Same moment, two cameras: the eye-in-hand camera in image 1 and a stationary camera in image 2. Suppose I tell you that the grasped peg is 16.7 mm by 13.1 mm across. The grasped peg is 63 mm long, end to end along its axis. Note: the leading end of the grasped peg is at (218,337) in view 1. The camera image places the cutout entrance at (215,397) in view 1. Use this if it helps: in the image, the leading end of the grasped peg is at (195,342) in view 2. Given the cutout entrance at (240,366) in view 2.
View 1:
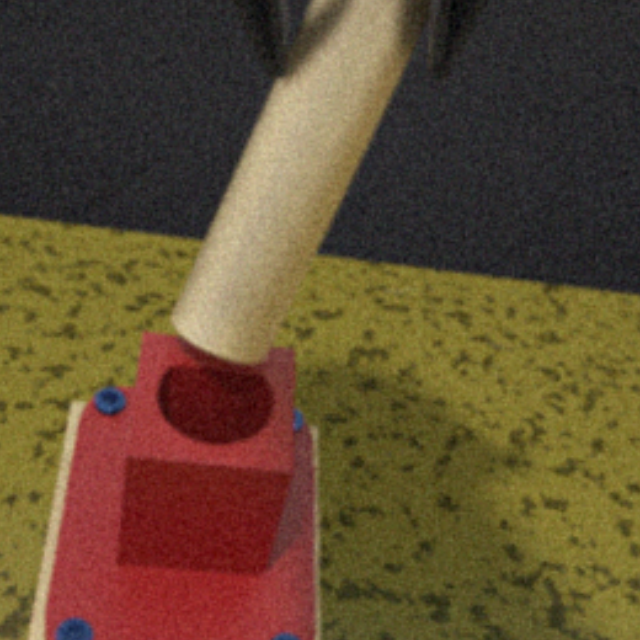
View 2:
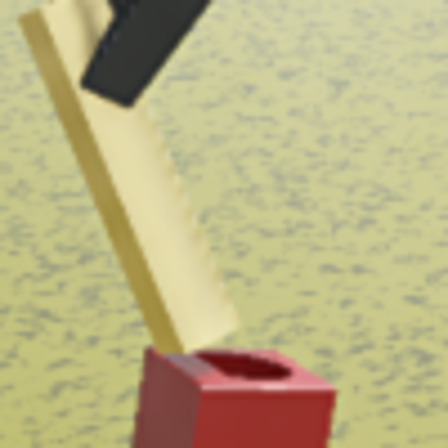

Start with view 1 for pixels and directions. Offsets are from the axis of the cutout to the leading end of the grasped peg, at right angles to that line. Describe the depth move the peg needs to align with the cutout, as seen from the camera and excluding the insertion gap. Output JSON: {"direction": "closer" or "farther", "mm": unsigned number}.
{"direction": "closer", "mm": 9.4}

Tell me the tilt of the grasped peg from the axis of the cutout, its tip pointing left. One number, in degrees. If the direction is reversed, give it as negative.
14

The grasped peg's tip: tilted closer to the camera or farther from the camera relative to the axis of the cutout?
closer

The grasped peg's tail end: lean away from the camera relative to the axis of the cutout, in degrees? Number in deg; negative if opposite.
28
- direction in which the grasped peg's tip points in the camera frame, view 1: [-0.43, 0.86, 0.28]
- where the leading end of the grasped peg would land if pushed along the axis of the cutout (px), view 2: (192,365)
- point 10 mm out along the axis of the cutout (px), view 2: (248,310)
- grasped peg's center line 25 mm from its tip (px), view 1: (282,200)
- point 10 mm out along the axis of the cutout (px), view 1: (223,356)
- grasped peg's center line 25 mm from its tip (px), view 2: (139,209)
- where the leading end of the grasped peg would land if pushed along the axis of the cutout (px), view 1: (216,353)
